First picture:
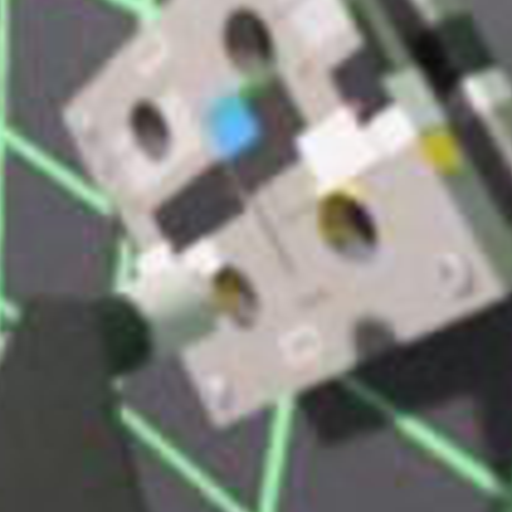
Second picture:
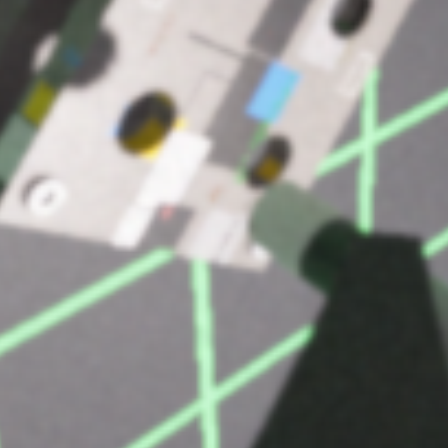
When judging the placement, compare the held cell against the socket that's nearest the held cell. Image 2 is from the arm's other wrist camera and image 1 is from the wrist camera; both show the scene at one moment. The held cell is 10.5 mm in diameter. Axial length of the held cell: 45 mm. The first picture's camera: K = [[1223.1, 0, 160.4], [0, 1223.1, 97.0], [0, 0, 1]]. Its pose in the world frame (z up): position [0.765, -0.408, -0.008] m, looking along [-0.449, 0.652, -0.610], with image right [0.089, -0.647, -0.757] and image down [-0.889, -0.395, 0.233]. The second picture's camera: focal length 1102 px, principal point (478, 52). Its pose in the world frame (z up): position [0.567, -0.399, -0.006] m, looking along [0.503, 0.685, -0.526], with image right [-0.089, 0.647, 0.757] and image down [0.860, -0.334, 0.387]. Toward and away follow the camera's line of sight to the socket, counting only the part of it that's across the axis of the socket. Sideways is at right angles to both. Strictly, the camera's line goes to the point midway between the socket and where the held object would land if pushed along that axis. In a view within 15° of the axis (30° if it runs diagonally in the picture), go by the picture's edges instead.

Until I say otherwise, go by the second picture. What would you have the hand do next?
It's lined up and straight, so guide it straight in.
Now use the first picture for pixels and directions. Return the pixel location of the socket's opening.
(346, 229)
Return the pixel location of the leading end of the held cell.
(194, 298)
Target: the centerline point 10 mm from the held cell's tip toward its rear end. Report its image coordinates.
(135, 325)
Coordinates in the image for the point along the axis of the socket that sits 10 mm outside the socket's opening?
(299, 250)
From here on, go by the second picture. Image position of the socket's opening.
(147, 123)
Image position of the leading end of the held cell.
(273, 211)
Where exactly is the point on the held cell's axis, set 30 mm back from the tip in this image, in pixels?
(425, 319)
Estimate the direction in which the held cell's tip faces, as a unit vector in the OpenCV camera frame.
[-0.76, -0.39, 0.53]
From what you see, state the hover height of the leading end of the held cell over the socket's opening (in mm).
30.2 mm
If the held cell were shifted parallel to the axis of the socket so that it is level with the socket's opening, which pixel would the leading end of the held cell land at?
(147, 123)
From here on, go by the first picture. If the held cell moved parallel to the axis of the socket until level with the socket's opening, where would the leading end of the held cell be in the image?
(347, 230)
